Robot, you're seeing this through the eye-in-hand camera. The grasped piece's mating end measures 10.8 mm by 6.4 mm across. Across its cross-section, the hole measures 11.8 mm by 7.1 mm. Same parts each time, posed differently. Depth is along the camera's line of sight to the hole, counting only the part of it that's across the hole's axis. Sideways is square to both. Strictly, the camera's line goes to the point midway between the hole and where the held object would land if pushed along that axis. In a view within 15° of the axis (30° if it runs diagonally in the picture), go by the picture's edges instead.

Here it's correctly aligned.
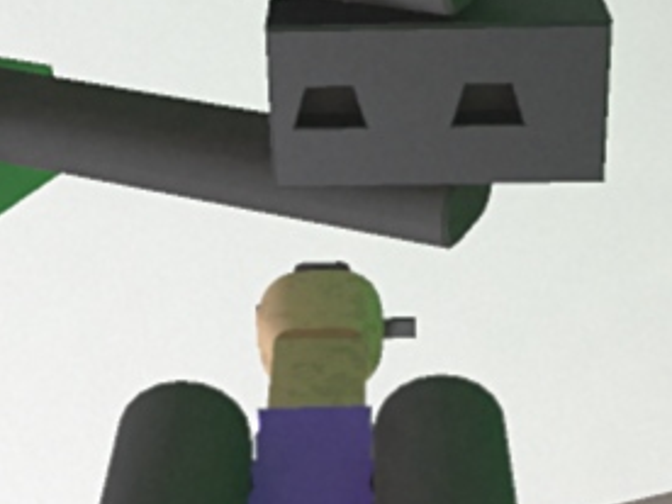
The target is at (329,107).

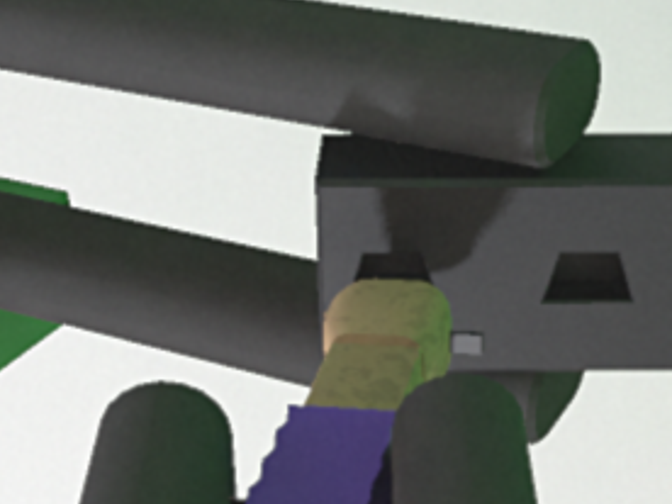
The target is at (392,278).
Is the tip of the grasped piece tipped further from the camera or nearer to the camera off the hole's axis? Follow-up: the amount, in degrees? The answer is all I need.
further, 0.2 deg

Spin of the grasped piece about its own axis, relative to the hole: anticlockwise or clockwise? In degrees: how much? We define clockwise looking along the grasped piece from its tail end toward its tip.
anticlockwise, 2.0 deg

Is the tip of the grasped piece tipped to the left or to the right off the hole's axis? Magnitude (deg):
right, 9.7 deg

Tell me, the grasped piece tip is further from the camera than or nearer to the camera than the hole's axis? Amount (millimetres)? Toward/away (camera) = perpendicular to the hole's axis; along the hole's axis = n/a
nearer, 0.1 mm

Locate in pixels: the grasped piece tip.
(407,288)

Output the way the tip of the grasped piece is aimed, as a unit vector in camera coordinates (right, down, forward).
[0.18, -0.41, 0.90]

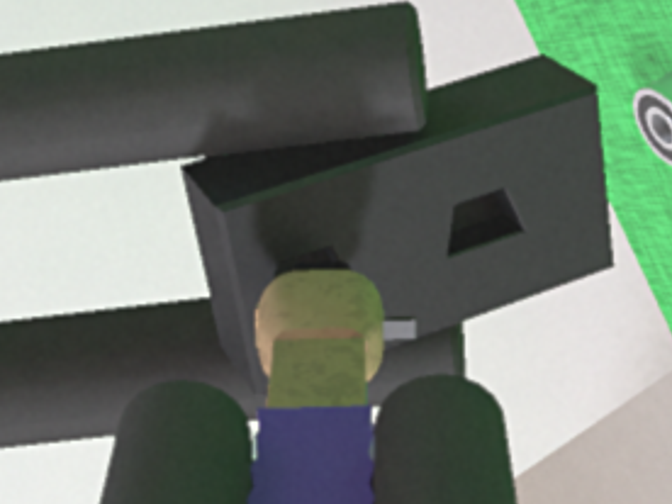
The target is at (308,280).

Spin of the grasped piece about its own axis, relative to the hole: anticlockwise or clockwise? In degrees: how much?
clockwise, 7.6 deg

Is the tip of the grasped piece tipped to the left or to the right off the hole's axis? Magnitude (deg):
right, 20.1 deg

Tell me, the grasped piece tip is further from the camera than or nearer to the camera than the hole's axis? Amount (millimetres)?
0.0 mm

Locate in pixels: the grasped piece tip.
(323,277)

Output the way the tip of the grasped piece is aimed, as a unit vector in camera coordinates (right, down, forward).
[-0.03, -0.44, 0.90]

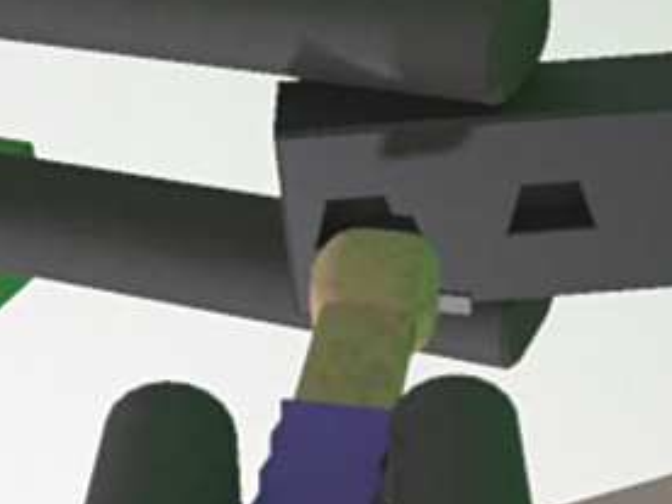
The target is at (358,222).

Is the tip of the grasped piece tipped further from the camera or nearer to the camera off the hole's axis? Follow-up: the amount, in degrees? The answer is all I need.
nearer, 6.7 deg

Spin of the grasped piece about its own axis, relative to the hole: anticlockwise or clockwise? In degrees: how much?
clockwise, 4.1 deg

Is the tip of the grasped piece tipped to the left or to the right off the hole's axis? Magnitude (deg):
right, 10.5 deg

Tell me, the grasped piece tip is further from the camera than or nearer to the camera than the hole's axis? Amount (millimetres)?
nearer, 3.9 mm

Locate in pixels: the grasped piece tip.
(392,228)

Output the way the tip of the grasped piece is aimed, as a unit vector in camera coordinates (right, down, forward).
[0.15, -0.59, 0.79]

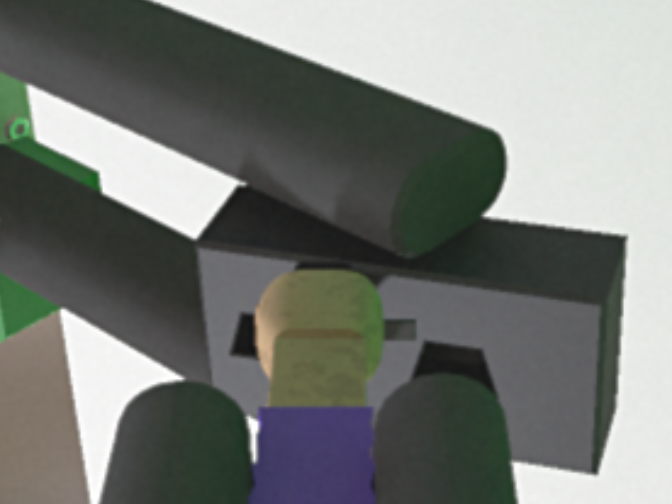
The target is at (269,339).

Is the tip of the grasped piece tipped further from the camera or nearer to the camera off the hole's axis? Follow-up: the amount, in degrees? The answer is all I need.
further, 12.3 deg

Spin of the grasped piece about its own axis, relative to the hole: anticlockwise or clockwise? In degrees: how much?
clockwise, 1.8 deg

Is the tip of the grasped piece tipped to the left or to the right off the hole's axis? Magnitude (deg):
left, 13.6 deg

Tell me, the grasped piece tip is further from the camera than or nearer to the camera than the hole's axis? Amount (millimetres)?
nearer, 14.8 mm

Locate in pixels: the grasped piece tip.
(323,277)

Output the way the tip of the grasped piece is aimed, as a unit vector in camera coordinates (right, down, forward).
[-0.03, -0.44, 0.90]

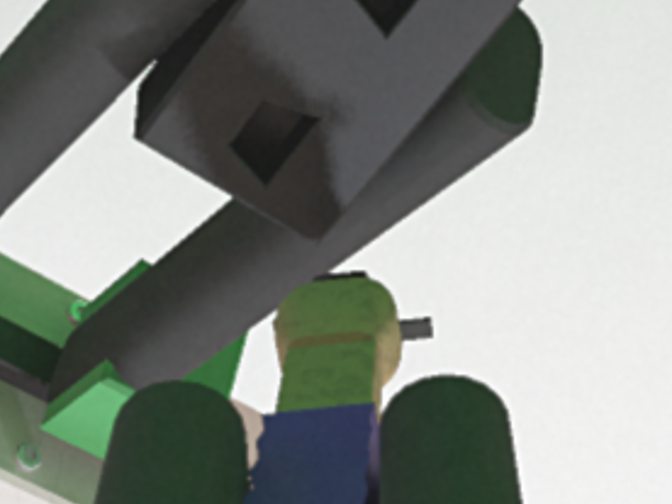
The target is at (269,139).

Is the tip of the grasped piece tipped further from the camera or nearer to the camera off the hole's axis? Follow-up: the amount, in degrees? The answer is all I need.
further, 6.3 deg

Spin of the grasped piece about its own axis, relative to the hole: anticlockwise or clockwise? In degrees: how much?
clockwise, 44.8 deg

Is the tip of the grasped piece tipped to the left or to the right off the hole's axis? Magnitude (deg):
right, 7.3 deg

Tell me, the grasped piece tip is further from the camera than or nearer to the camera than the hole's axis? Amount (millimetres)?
further, 19.4 mm

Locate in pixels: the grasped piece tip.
(344,287)

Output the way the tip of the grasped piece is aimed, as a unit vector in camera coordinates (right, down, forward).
[0.02, -0.41, 0.91]

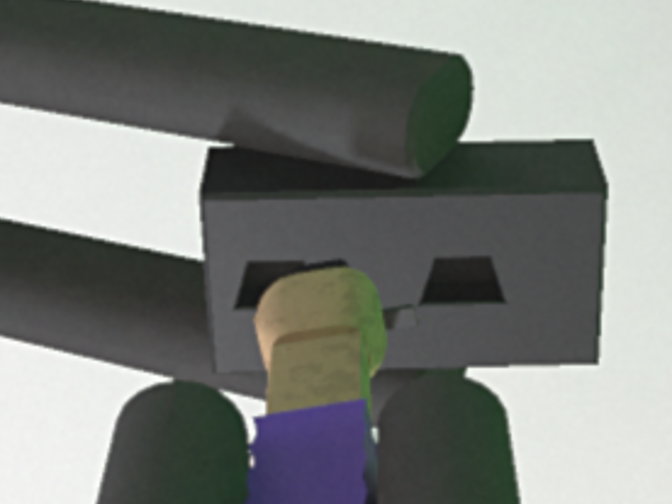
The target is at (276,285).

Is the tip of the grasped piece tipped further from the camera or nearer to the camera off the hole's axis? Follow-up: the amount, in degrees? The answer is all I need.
0.0 deg

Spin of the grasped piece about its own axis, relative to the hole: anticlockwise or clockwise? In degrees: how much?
anticlockwise, 9.2 deg

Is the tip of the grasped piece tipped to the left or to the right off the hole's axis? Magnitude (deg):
0.0 deg

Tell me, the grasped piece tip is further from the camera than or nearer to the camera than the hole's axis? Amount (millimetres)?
nearer, 7.9 mm

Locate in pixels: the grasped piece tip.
(324,277)

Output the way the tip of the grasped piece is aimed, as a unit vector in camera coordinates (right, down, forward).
[-0.03, -0.44, 0.90]

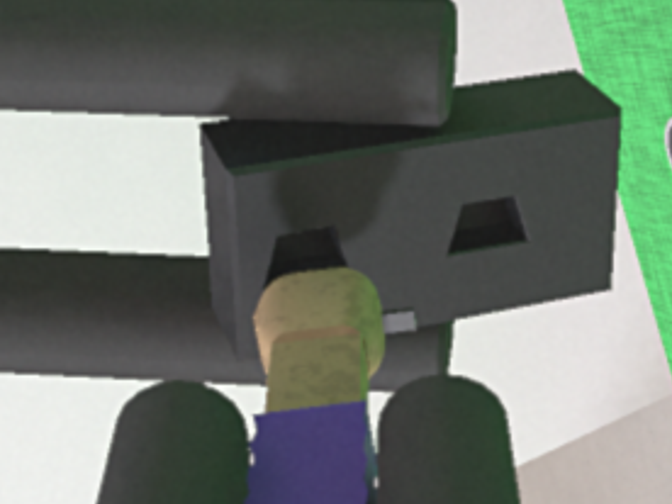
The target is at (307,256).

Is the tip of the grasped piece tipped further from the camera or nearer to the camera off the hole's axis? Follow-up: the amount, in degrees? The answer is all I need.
further, 8.2 deg

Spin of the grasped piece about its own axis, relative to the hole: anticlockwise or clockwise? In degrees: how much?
anticlockwise, 6.5 deg

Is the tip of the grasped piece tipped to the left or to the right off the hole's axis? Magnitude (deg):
right, 15.8 deg

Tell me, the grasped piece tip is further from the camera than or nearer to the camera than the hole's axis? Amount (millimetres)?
further, 1.5 mm

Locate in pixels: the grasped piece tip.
(322,277)

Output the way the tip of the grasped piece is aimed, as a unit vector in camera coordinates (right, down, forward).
[-0.03, -0.44, 0.90]
